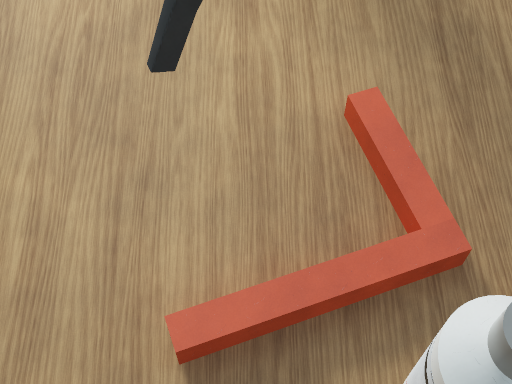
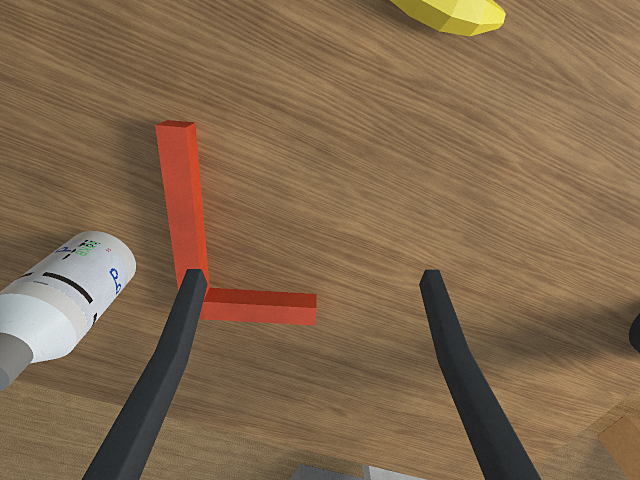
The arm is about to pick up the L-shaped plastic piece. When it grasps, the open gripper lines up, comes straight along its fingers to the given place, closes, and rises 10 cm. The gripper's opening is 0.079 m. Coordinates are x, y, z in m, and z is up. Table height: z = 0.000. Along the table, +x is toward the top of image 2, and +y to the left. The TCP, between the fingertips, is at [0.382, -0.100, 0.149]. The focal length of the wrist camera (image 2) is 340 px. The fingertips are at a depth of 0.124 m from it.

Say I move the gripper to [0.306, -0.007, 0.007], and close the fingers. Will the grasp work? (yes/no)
yes

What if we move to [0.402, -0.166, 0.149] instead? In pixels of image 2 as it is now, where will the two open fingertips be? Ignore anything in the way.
[392, 226] and [623, 227]

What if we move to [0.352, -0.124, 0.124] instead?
[281, 299] and [449, 299]

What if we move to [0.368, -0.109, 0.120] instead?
[248, 266] and [419, 267]
